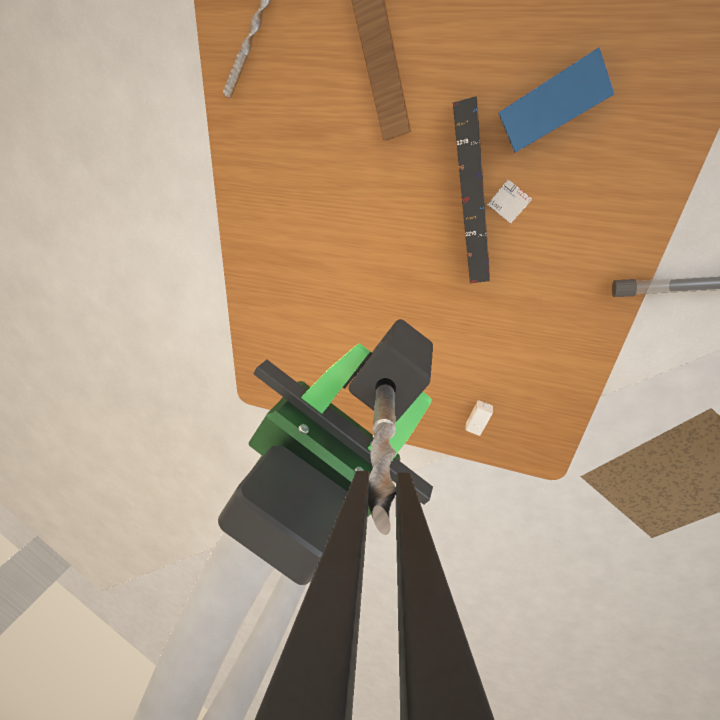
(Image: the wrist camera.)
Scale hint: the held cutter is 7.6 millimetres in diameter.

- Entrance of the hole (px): [385, 388]
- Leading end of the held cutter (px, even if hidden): [385, 392]
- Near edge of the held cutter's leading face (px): [387, 386]
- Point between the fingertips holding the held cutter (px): [382, 486]
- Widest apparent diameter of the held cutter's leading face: 15 px
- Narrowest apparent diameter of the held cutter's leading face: 14 px
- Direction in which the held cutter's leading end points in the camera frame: [0.07, -0.26, 0.96]
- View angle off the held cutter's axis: 20 deg
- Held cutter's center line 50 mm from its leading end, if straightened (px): [362, 448]
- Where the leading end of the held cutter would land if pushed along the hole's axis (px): [385, 391]

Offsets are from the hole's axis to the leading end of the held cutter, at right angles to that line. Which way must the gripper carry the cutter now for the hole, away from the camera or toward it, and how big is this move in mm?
Toward the camera, 2 mm.

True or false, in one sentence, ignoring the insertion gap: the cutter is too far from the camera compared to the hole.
True, it is too far from the camera.

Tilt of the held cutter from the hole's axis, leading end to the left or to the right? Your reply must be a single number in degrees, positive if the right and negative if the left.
-7

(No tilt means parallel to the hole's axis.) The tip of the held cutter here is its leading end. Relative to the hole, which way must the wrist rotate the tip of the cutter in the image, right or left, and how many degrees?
Right, 7 degrees
